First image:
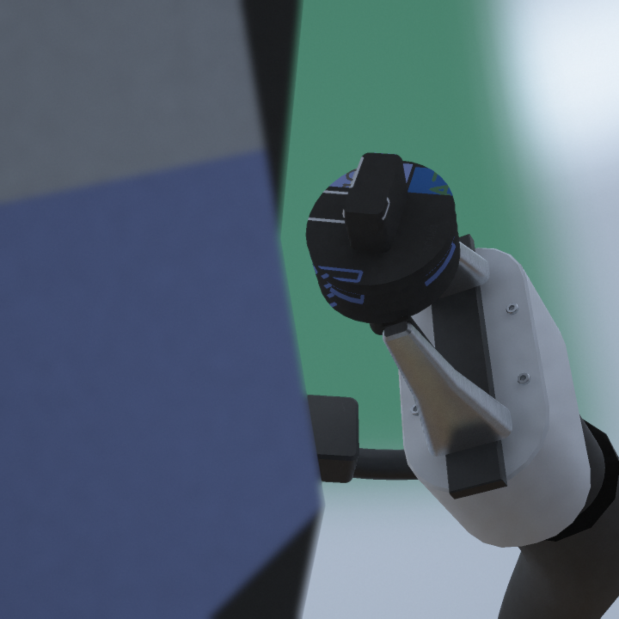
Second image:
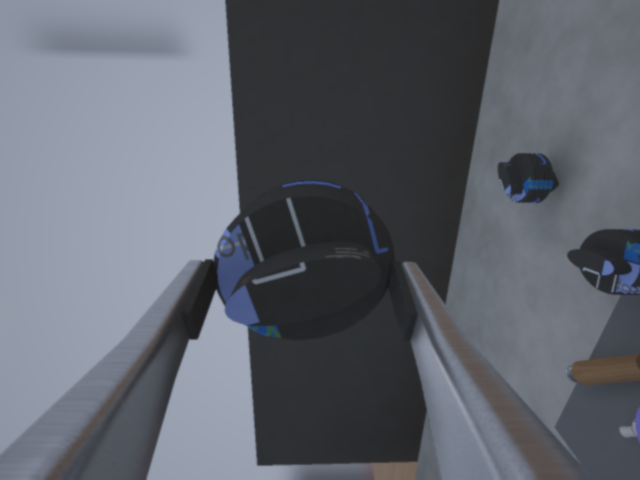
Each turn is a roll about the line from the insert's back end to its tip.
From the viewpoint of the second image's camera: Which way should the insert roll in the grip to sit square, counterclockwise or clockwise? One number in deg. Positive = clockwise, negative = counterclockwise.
17
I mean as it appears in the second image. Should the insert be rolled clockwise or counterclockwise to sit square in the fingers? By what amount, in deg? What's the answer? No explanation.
17 degrees clockwise
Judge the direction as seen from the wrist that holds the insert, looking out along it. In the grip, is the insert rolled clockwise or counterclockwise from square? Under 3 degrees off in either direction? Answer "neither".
counterclockwise
